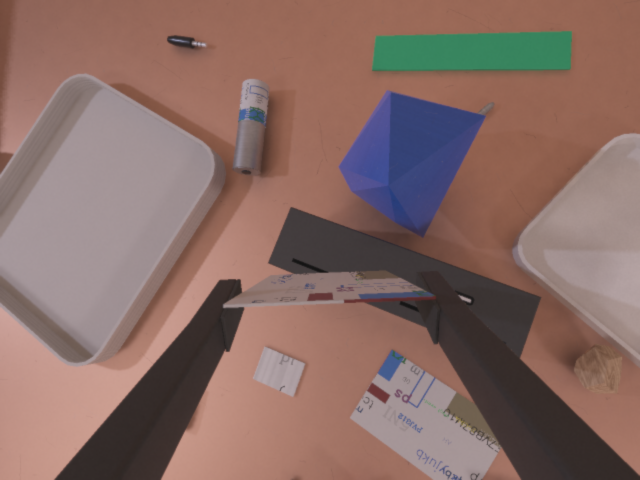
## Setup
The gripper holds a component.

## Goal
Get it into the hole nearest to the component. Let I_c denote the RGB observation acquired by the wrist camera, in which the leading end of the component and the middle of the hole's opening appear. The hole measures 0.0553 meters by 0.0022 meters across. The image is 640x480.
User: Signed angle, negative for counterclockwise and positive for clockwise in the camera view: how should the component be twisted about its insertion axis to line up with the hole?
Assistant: 24°

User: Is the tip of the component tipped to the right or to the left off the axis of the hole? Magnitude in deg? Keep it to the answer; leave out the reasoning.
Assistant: 11° left

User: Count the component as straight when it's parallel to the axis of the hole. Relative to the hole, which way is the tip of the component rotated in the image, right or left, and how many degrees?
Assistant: Left, 11 degrees

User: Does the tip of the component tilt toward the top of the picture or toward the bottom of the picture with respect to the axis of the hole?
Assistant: Up

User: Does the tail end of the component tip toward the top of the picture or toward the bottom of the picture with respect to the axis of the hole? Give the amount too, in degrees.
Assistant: 9° down
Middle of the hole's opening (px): (336, 277)
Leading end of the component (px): (328, 273)
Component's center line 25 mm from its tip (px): (328, 278)
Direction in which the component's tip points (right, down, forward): [0.02, 0.00, 1.00]

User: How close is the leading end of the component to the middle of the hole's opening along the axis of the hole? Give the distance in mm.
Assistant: Unclear from nearly end-on: probably 22 to 45 mm. A side view would help.
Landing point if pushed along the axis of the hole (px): (339, 278)
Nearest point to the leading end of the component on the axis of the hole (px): (324, 272)
